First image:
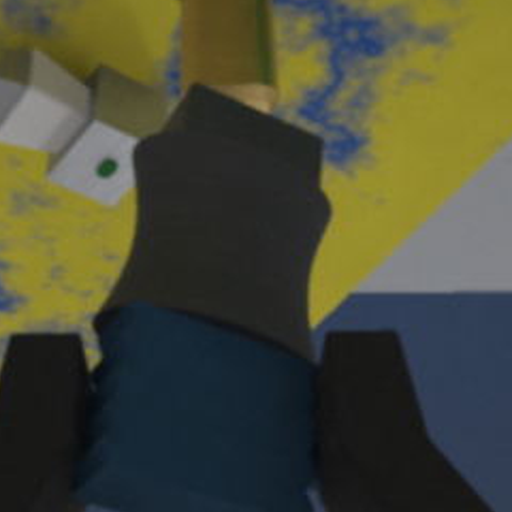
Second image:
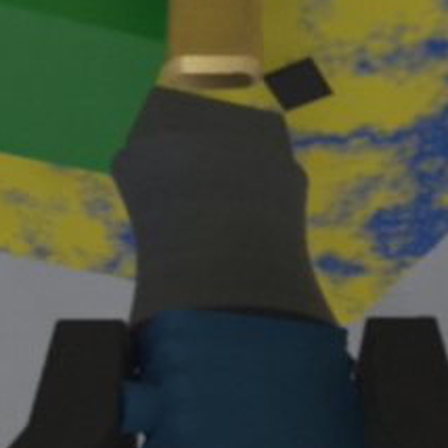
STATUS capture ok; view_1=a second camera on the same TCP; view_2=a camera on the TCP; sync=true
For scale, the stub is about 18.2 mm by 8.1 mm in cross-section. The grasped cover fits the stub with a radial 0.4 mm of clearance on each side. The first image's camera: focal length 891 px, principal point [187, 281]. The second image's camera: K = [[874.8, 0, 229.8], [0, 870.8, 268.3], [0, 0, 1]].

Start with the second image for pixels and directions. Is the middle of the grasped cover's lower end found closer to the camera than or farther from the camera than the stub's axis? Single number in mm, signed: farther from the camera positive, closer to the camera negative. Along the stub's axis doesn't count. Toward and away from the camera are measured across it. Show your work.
The second image: leading end at [204, 127], stub at [213, 81]
The first image: leading end at [240, 136], stub at [230, 109]
Let g be the gap along the axis, d the offset away from the second image's camera, and s the offset to the right in the second image
s ≈ -1.4 mm
In the second image it looks 8.1 mm out along the axis: 0.7 g + 0.72 d = 8.1
In the first image it looks 4.6 mm out along the axis: 0.71 g - 0.7 d - 0.07 s = 4.6
Solving: g = 8.9 mm, d = 2.6 mm
=> 2.6
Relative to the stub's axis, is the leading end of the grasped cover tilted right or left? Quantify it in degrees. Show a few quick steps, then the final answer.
Leading end at [204, 127]
50 mm back along its center line: [245, 381]
If it were straight, that would be at [198, 383]
The difference has a component of 47.3 px right
At about 6.91 px/mm, that's 47.3 / 6.91 = 6.8 mm
Its rear end leans asin(6.8 / 50) = 8° that way, so its leading end points left
=> left, 8 deg
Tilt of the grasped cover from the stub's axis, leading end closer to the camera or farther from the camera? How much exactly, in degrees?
0 deg
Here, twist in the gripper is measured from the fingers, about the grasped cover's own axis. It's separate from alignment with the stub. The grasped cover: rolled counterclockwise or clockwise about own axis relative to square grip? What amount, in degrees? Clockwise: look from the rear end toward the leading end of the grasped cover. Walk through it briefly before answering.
Across its leading end, its midline runs from [137, 113] to [267, 141]
Square in the fingers, that would run from [133, 135] to [275, 119]
So it's rolled about 26° clockwise
=> clockwise, 26 deg
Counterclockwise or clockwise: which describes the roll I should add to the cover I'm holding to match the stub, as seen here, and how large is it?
Counterclockwise, 26°.
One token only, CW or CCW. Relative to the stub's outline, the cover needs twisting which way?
CCW
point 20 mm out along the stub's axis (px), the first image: [233, 195]
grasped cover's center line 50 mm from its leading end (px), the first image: [203, 394]
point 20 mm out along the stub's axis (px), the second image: [212, 166]
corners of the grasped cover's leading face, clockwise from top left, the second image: [152, 82], [286, 113], [249, 167], [123, 142]
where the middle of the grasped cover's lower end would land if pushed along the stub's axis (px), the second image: [205, 91]
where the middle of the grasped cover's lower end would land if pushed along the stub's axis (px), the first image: [239, 98]
